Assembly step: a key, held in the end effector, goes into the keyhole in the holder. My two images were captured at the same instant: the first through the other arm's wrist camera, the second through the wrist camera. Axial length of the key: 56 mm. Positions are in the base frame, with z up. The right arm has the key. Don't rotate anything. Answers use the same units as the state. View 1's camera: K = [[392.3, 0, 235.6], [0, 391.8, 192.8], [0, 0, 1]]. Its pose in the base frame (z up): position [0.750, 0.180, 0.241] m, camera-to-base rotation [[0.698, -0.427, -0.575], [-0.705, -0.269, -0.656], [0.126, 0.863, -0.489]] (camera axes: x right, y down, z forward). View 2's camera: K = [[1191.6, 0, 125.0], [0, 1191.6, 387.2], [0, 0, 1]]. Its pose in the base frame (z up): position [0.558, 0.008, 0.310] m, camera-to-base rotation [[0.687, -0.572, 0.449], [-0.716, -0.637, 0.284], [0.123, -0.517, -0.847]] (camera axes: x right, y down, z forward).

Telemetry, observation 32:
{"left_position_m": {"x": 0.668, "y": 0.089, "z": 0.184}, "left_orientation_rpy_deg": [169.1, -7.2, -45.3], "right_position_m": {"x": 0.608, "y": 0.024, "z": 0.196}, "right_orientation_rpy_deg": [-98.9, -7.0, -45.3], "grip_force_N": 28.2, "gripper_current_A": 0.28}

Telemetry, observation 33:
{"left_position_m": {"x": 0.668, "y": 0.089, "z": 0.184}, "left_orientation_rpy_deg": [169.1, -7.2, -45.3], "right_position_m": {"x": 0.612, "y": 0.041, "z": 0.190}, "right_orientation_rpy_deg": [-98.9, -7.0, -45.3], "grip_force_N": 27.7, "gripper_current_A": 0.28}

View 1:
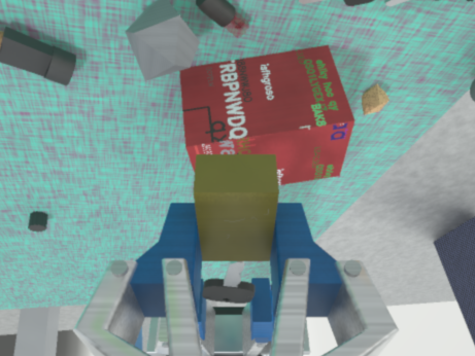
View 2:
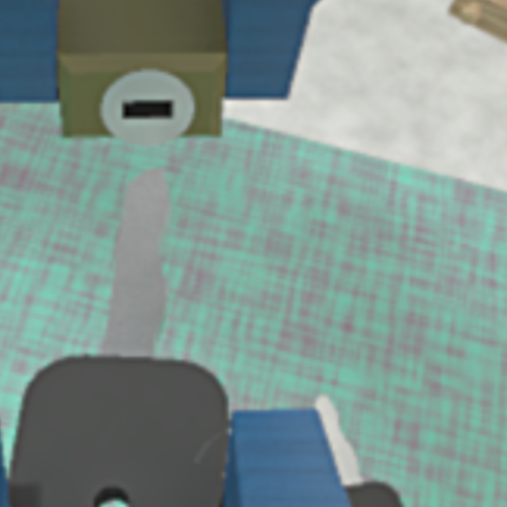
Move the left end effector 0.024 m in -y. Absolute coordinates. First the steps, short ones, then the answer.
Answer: Now at {"x": 0.668, "y": 0.089, "z": 0.184}
Move by {"x": 0.000, "y": -0.024, "z": 0.000}
x: 0.668 + 0.000 = 0.668
y: 0.089 - 0.024 = 0.065
z: 0.184 + 0.000 = 0.184
Answer: {"x": 0.668, "y": 0.065, "z": 0.184}

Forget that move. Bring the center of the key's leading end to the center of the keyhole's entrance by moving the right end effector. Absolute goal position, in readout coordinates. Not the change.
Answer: {"x": 0.621, "y": 0.051, "z": 0.189}

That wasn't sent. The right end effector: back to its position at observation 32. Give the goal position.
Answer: {"x": 0.608, "y": 0.024, "z": 0.196}
